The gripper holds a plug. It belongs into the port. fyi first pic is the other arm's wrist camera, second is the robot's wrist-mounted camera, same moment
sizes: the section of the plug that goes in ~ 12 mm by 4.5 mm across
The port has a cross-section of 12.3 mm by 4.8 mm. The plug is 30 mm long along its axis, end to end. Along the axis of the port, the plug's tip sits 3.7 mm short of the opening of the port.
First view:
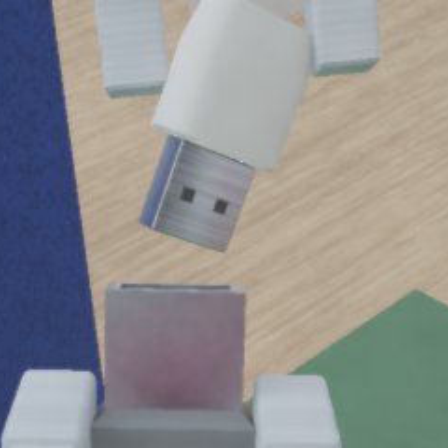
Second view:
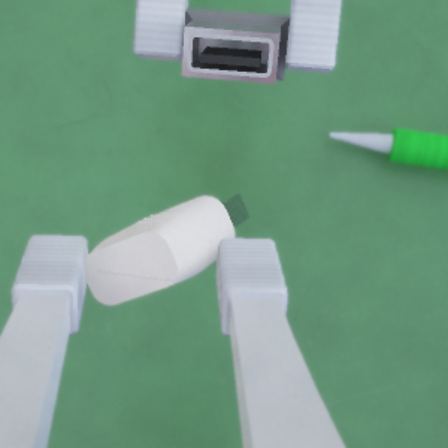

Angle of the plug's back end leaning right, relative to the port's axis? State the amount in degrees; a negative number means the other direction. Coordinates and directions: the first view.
19
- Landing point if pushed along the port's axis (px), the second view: [216, 210]
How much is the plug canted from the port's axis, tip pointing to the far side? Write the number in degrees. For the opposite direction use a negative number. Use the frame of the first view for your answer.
1
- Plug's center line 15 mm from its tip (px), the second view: [175, 240]
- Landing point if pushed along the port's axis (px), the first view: [181, 265]
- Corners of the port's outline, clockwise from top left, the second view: [193, 36], [270, 42], [267, 73], [191, 67]
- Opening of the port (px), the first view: [175, 287]
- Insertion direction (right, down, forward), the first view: [-0.02, 0.97, 0.26]
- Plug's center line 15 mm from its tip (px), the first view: [220, 128]
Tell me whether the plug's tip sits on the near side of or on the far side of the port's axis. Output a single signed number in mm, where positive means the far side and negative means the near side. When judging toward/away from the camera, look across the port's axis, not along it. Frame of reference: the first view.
25.9
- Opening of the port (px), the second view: [230, 55]
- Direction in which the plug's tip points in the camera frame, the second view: [0.41, -0.31, 0.86]
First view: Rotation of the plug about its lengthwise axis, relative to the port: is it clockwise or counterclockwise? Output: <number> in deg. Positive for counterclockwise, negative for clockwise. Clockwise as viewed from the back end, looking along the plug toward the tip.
30
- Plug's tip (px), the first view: [181, 238]
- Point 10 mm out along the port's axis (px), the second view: [226, 63]
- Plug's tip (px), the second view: [214, 216]
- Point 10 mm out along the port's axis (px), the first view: [177, 194]
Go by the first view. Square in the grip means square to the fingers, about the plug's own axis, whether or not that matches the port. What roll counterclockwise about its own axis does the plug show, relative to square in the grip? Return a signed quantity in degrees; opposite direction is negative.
27
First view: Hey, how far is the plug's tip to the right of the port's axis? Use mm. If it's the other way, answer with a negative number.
0.6
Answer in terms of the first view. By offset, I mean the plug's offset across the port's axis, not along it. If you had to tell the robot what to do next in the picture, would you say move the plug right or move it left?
I'd say move it left.
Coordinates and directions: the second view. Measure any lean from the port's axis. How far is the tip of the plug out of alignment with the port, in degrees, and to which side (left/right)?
19 degrees, right
